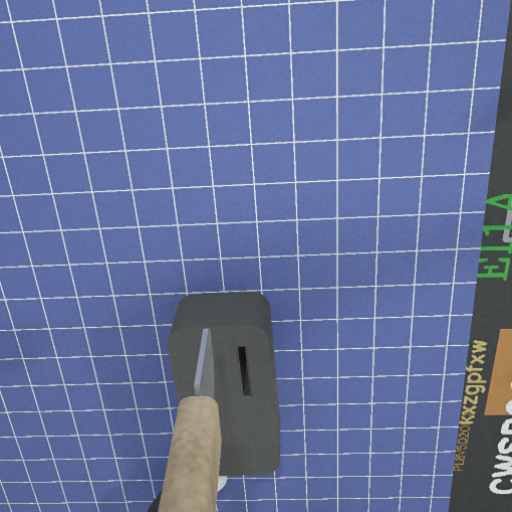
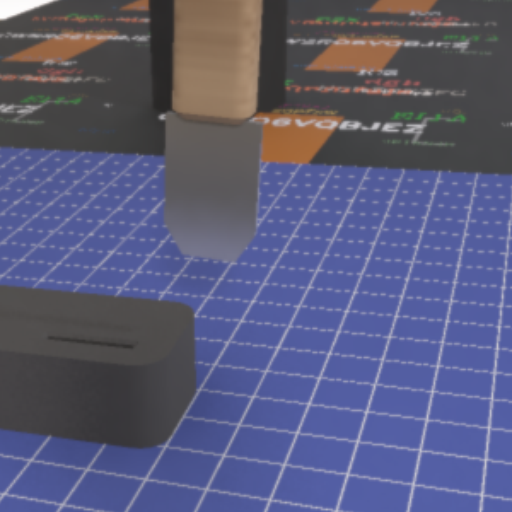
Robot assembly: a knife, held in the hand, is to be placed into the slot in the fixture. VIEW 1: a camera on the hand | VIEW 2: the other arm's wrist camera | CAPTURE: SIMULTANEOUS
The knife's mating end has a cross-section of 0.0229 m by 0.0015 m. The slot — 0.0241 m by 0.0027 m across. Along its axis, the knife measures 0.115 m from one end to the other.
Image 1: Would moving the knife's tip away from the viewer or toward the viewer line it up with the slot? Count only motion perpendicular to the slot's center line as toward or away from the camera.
Away

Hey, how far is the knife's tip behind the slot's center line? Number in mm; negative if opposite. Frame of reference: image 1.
-29

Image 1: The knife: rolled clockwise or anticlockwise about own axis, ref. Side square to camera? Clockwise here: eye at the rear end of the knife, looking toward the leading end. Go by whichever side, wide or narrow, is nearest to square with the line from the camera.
Anticlockwise

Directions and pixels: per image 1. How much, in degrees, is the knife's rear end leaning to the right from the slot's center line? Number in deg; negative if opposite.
1.4

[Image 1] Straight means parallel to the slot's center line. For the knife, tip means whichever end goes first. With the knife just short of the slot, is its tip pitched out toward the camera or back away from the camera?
Back away from the camera

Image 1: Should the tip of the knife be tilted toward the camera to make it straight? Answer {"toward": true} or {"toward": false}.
{"toward": true}
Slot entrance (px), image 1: (244, 373)
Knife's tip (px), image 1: (210, 346)
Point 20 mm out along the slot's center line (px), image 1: (240, 410)
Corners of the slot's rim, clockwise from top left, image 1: (237, 348), (244, 348), (250, 397), (243, 397)
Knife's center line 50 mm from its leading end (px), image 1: (195, 459)
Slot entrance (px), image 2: (88, 339)
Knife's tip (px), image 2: (208, 257)
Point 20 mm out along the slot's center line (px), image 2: (83, 268)
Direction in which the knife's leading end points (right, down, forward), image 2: [0.01, 0.89, 0.45]
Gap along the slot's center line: 23 mm
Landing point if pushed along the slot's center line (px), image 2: (210, 340)
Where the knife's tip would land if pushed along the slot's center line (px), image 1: (217, 307)
